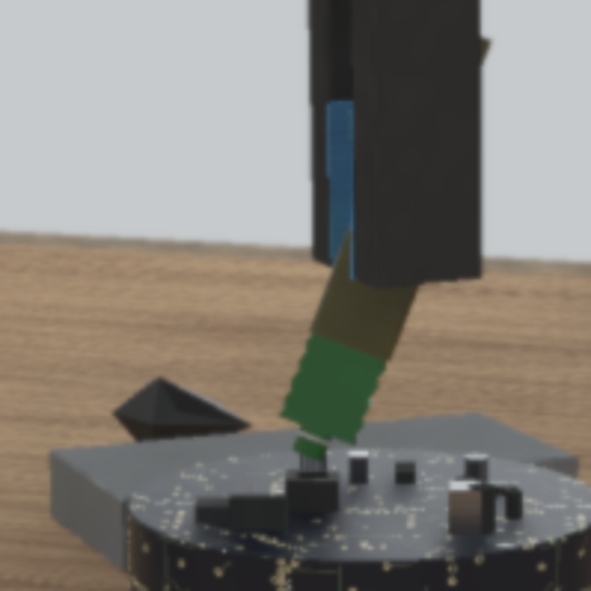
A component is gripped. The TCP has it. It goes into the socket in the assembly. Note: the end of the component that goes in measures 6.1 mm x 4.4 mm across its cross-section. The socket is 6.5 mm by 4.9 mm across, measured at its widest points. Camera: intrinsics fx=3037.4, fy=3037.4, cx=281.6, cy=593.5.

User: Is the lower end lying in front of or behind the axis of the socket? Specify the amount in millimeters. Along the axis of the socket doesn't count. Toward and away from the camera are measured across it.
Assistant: Can't tell exactly from this view: somewhere between 2.0 mm in front and 9.0 mm behind. A closer look or another angle would help.
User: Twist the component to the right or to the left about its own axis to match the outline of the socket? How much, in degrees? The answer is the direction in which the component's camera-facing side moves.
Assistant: Hard to tell from this view: probably between 11° left and 31° right. A closer look or another angle would help.
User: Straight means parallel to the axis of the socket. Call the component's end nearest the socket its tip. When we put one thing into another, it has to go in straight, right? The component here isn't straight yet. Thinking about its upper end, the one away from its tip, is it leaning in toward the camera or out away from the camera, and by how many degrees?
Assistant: Out away from the camera, 8 degrees.
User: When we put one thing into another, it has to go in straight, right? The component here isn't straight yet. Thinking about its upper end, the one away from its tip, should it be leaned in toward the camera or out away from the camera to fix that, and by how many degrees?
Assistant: In toward the camera, 8 degrees.
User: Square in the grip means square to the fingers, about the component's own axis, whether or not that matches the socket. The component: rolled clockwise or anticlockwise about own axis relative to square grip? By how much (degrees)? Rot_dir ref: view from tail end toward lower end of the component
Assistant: Can't tell exactly from this view: probably between 39° clockwise and 3° anticlockwise. A closer look or another angle would help.
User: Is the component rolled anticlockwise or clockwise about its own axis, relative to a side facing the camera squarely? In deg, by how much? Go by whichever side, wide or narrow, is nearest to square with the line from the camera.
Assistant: Hard to tell from this view: probably between 20° clockwise and 23° anticlockwise. A closer look or another angle would help.
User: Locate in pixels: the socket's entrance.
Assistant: (312, 475)
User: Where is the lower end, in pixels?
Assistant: (307, 455)
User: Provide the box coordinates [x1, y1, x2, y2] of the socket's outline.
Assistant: [295, 472, 330, 478]
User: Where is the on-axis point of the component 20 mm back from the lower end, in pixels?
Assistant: (346, 354)
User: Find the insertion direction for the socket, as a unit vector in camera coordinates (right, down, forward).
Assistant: [0.00, 0.96, 0.26]
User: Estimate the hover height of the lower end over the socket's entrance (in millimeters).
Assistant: 3.3 mm
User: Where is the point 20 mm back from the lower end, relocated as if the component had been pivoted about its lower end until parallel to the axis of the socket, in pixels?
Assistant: (306, 348)
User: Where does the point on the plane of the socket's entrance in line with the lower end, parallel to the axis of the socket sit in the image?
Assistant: (307, 473)
